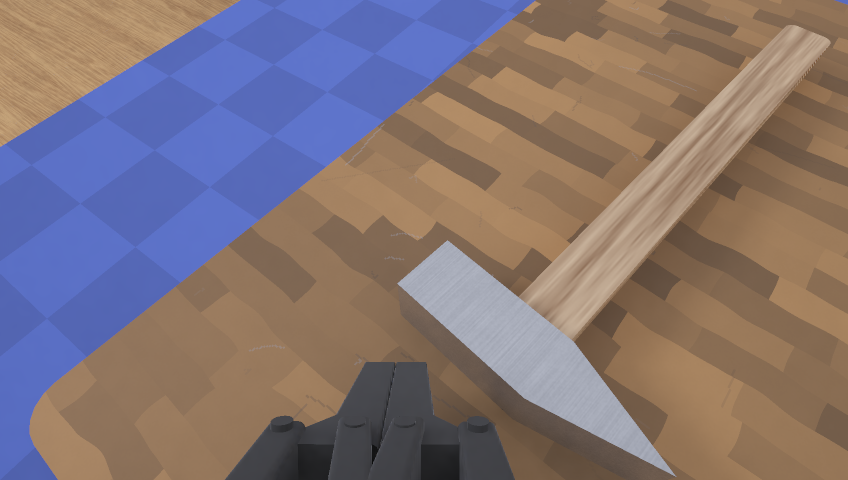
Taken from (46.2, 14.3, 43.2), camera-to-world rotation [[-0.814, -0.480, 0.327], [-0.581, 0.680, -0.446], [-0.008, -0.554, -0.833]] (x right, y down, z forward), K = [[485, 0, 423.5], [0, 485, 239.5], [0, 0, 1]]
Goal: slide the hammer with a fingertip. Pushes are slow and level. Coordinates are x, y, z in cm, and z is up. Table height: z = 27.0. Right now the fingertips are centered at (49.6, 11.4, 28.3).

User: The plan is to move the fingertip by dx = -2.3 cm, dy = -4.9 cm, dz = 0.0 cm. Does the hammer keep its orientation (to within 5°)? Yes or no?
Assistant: Yes

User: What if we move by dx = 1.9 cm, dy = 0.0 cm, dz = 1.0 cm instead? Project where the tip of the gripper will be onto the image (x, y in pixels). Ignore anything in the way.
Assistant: (344, 345)
